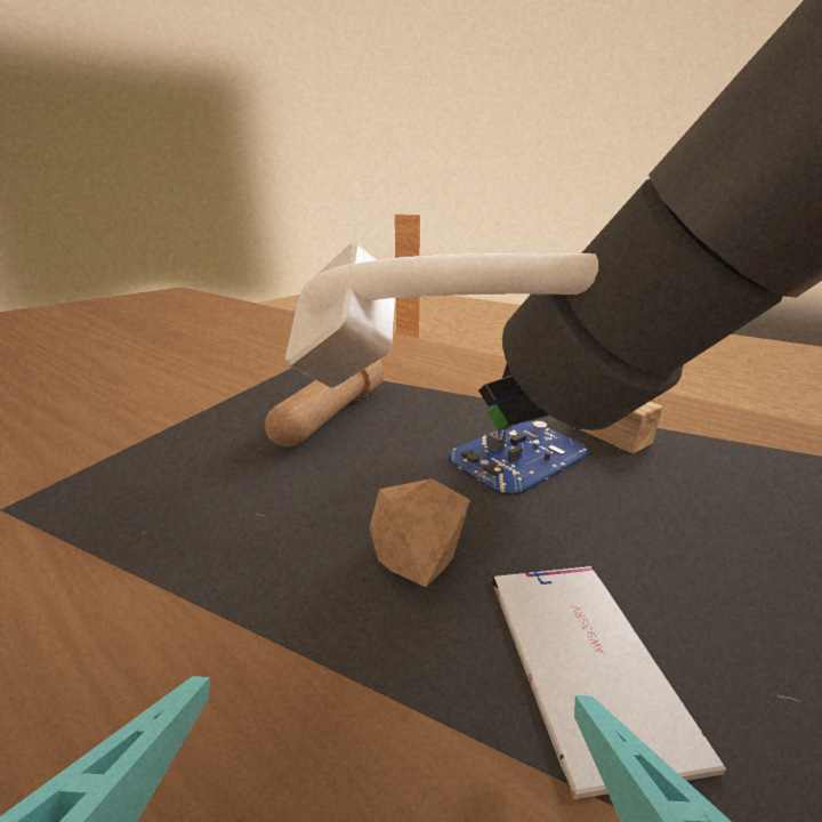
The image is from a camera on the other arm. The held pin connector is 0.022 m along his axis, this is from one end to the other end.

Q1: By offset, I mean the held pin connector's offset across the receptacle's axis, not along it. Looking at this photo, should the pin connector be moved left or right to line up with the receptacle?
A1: It should be moved left.
